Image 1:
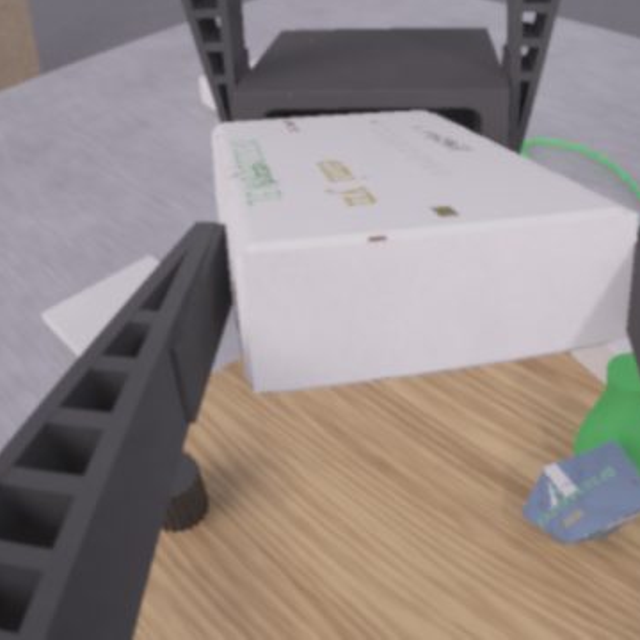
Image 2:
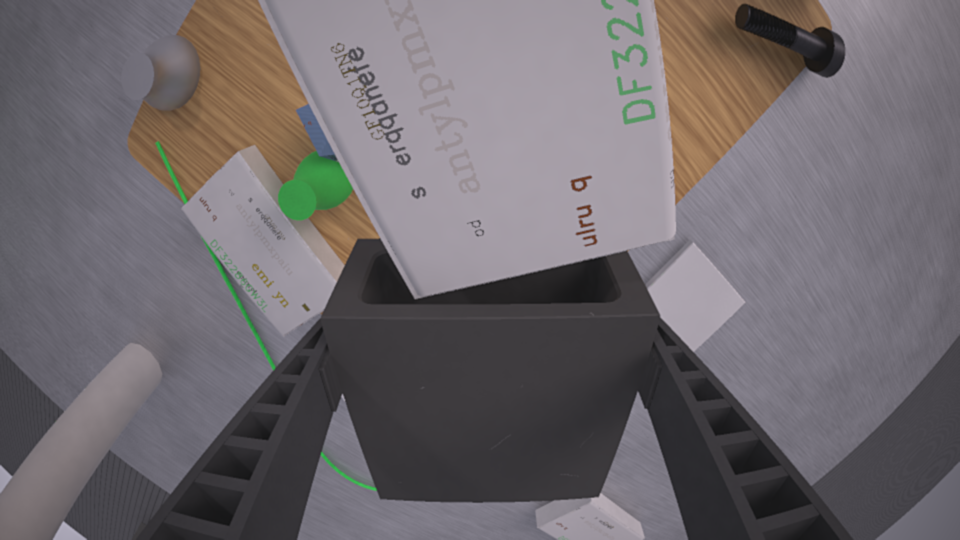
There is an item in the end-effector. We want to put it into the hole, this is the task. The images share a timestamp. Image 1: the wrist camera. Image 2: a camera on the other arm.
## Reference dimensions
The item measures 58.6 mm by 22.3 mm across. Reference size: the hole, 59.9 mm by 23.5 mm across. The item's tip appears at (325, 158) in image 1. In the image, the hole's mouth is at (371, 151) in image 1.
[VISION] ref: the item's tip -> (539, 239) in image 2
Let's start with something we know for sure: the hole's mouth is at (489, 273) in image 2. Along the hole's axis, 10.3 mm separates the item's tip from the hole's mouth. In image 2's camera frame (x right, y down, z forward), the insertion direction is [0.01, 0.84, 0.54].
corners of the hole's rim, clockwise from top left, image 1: (261, 111), (482, 109), (480, 190), (267, 191)
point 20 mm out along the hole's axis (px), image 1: (367, 179)
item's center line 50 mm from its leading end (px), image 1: (367, 206)
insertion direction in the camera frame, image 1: [0.02, -0.36, 0.93]
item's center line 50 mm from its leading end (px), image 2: (472, 22)
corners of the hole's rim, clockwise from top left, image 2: (377, 250), (599, 248), (622, 300), (357, 302)
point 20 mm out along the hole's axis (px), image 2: (489, 196)
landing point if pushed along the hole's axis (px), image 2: (537, 277)
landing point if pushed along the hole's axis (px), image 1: (330, 144)
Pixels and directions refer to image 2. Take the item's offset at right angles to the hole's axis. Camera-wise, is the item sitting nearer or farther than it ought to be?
nearer
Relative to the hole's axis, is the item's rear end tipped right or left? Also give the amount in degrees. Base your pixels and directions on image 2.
left, 16°
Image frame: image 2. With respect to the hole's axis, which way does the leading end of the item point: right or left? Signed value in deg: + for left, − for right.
-16
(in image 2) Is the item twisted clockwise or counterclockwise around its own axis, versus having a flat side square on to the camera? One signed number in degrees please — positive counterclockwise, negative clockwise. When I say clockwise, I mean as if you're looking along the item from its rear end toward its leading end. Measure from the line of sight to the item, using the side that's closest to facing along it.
-4
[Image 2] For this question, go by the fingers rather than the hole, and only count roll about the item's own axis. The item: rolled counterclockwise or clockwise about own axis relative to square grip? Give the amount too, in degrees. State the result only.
counterclockwise, 1°
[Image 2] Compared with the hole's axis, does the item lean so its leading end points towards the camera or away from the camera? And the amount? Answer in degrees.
away, 11°
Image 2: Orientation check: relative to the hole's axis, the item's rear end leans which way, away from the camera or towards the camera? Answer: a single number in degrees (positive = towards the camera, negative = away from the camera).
11
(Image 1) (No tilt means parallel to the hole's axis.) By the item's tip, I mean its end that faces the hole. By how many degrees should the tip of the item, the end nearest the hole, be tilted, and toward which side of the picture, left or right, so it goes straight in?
14° to the right
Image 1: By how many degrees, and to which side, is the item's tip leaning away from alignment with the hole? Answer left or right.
14 degrees, left
